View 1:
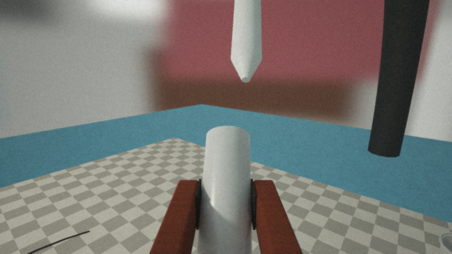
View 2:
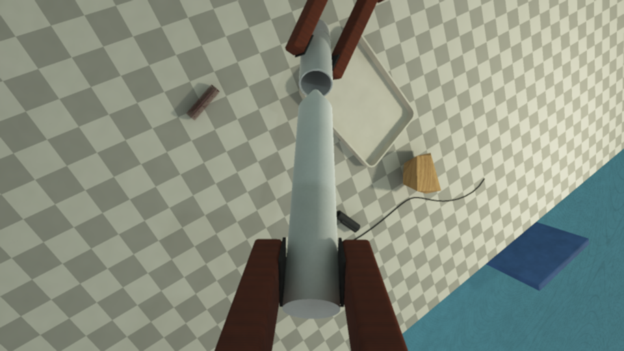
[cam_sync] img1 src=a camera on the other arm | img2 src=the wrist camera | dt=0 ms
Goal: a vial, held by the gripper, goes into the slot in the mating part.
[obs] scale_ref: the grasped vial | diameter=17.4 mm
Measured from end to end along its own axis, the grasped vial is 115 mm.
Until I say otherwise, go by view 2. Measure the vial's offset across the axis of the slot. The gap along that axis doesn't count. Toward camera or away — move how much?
13 mm away from the camera.
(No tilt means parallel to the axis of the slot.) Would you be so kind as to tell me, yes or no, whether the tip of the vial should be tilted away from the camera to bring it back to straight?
No
